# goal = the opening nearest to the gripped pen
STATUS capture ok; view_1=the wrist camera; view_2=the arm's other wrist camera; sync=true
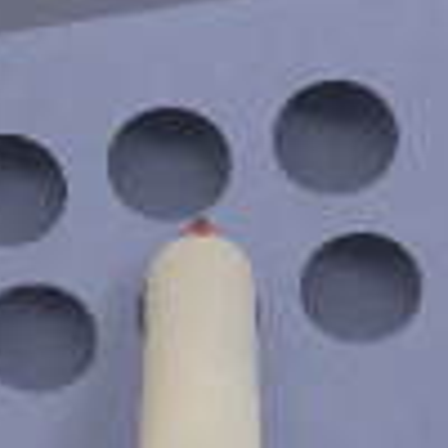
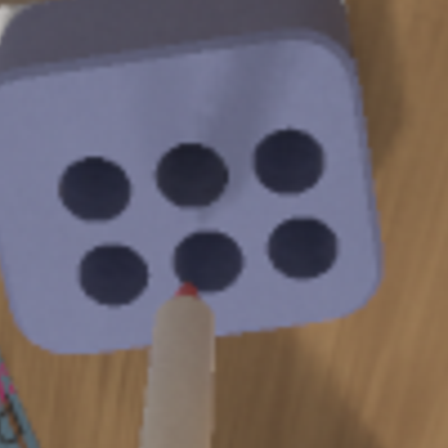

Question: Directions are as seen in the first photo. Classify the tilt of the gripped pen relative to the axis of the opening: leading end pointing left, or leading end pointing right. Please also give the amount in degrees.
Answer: 0 degrees

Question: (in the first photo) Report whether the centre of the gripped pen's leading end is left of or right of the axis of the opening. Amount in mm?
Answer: right, 3 mm

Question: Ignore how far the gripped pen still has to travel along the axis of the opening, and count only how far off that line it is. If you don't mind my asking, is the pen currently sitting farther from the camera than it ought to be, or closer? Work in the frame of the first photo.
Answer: farther

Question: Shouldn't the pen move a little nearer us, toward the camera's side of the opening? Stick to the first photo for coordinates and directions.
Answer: Yes
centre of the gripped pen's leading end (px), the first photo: [200, 221]
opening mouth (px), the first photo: [169, 164]
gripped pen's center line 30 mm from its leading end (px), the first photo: [200, 407]
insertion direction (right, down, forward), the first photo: [0.00, -0.33, 0.94]
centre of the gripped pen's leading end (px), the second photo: [188, 280]
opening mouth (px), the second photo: [207, 261]
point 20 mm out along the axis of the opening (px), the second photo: [204, 337]
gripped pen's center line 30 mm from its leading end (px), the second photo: [178, 408]
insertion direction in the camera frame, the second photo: [-0.01, -0.36, 0.93]
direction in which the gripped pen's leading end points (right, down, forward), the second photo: [-0.01, -0.36, 0.93]
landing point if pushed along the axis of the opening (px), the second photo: [190, 253]
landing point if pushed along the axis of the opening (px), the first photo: [200, 180]

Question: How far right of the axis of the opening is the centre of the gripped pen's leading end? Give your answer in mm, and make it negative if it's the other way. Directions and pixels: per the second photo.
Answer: -3

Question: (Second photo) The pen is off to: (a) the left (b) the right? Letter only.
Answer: a
